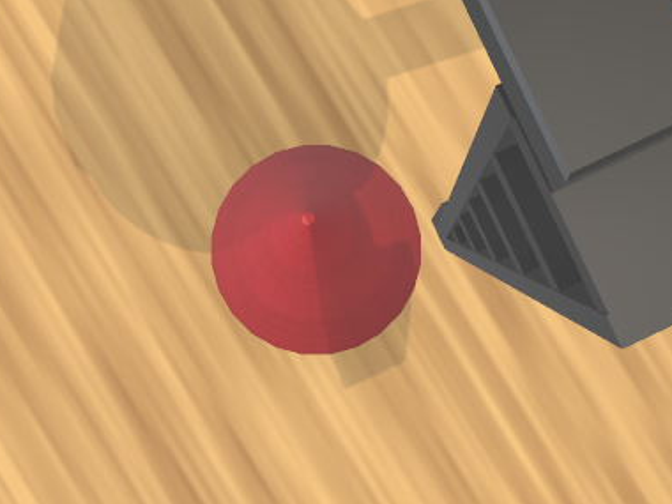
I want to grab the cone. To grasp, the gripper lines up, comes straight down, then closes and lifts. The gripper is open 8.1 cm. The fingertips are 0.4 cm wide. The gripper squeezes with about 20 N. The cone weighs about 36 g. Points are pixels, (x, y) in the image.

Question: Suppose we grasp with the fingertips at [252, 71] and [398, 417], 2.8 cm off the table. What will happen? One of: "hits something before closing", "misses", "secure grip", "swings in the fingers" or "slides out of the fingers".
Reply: secure grip
